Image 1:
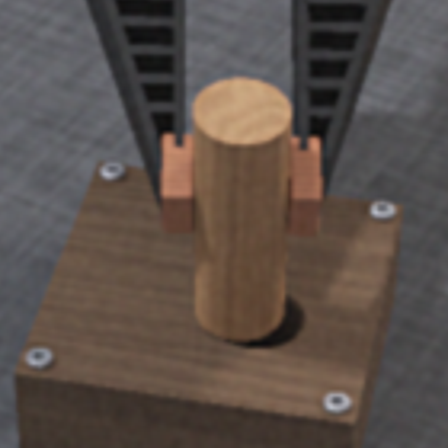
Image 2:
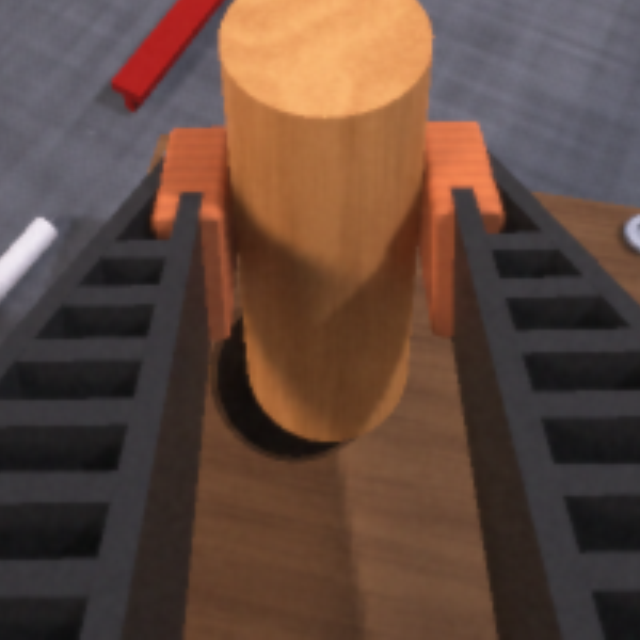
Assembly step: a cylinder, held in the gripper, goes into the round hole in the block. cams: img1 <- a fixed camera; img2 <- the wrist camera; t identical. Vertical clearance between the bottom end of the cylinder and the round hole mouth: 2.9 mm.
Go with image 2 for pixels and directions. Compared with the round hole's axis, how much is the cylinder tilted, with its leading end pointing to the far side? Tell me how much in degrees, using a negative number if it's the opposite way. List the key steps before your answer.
Leading end at (327, 359)
50 mm back along its center line: (326, 135)
If it were straight, that would be at (321, 175)
The difference has a component of 41.1 px to the far side
At about 7.44 px/mm, that's 41.1 / 7.44 = 5.5 mm
Its back end leans asin(5.5 / 50) = 6° that way, so its leading end points to the near side
=> -6
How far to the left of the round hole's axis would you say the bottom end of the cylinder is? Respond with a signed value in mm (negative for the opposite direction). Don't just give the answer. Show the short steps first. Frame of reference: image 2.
Leading end at (327, 359), round hole at (296, 367)
Gap along the axis ≈ 2.9 mm
Pushed straight in, it lands at (327, 368)
Its miss has a component of 31.4 px right
Scale that way ≈ 6.69 px/mm
Offset = 31.4 / 6.69 = 4.7 mm
=> -4.7
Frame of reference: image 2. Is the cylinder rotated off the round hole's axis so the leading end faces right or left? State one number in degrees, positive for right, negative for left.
-1
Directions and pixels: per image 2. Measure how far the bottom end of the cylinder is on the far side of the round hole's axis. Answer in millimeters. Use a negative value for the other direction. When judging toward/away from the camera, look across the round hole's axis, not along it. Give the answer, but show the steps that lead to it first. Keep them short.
Image 2: leading end at (327, 359), round hole at (296, 367)
Image 1: leading end at (239, 308), round hole at (256, 317)
Let g be the gap along the axis, d the offset away from image 2's camera, and s the offset to the right in image 2
s ≈ 4.7 mm
In image 2 it looks 0.6 mm out along the axis: 0.38 g + 0.92 d - 0.03 s = 0.6
In image 1 it looks 2.2 mm out along the axis: 0.77 g - 0.63 d - 0.06 s = 2.2
Solving: g = 2.9 mm, d = -0.4 mm
=> -0.4
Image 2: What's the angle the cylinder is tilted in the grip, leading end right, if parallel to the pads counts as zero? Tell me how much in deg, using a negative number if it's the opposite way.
-1
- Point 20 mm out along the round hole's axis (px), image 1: (259, 257)
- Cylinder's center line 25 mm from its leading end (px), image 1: (240, 239)
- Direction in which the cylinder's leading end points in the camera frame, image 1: [-0.05, 0.58, 0.82]
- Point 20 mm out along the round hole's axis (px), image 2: (291, 305)
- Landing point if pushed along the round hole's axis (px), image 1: (239, 316)
